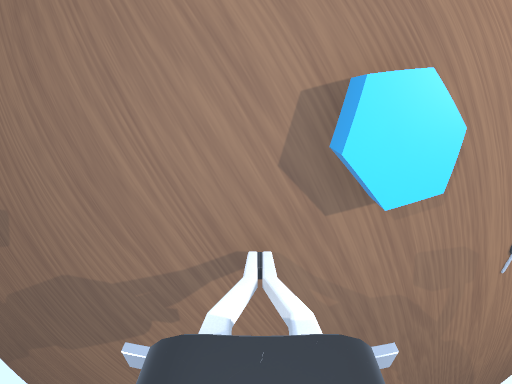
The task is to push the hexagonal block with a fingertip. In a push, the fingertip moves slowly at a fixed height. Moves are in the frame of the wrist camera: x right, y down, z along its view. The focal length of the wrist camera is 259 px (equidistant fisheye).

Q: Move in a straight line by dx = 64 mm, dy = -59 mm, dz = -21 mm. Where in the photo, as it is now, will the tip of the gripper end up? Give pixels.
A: [370, 162]

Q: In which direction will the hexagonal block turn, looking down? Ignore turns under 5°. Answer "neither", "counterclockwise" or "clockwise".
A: neither

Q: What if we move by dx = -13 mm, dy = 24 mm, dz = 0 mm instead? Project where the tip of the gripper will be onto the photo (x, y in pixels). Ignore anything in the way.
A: [240, 292]

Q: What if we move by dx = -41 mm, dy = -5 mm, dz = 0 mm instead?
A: [195, 248]
